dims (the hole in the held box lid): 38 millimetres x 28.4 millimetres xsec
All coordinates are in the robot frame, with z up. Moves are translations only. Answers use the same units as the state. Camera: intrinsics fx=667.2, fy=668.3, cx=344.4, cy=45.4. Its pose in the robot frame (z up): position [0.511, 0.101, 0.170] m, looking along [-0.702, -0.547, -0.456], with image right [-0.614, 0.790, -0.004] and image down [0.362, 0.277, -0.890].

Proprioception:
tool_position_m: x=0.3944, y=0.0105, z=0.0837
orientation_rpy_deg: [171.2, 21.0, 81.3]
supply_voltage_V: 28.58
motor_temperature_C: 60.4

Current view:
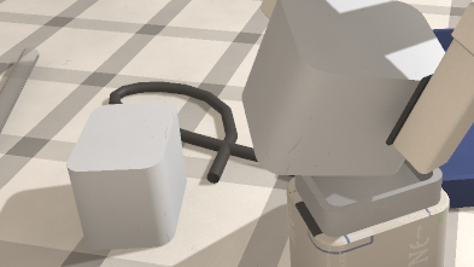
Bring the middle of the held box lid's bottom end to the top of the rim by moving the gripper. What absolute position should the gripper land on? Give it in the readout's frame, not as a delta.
x=0.3820, y=0.0172, z=0.0669
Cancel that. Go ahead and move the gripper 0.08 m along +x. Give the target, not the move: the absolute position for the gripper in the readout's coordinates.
x=0.4744, y=0.0105, z=0.0837
